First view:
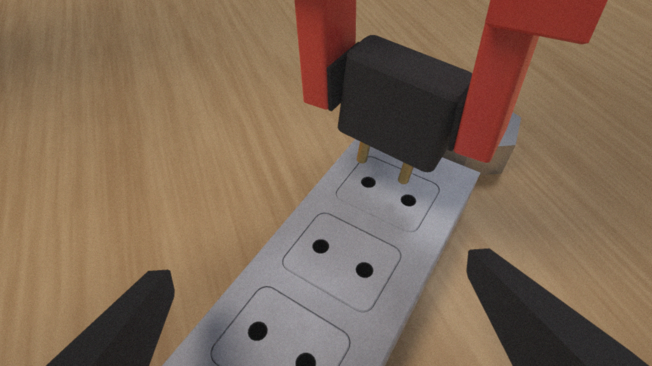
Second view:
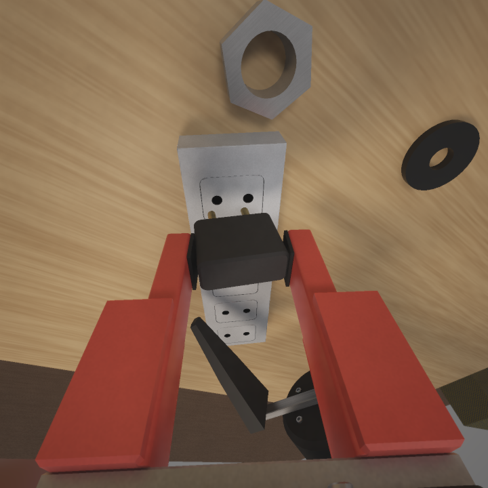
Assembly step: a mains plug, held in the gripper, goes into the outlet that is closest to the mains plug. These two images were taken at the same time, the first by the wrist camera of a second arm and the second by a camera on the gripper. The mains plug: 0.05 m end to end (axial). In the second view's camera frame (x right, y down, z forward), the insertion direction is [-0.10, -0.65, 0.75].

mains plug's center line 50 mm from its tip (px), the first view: (411, 64)
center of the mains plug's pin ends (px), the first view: (381, 170)

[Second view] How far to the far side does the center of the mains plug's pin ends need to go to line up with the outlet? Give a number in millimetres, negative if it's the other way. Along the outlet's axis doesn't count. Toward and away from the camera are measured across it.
-0.7
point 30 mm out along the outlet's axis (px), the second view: (237, 229)
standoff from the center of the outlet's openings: 11.7 mm
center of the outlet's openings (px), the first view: (388, 191)
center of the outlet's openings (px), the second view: (232, 199)
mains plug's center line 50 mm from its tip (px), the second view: (244, 272)

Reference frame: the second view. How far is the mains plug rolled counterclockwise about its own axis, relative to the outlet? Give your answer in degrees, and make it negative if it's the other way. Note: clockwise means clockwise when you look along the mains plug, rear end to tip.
0.0

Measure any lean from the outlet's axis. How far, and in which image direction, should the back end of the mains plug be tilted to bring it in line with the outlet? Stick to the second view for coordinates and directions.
4.5° to the left
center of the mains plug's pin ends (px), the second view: (227, 211)
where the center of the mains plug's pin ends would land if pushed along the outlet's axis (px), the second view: (226, 201)

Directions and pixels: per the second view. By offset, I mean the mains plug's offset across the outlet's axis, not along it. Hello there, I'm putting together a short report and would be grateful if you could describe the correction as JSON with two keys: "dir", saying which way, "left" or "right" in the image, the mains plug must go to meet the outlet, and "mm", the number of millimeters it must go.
{"dir": "right", "mm": 3.9}
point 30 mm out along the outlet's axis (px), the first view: (397, 139)
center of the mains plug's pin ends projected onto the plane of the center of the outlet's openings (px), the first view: (379, 189)
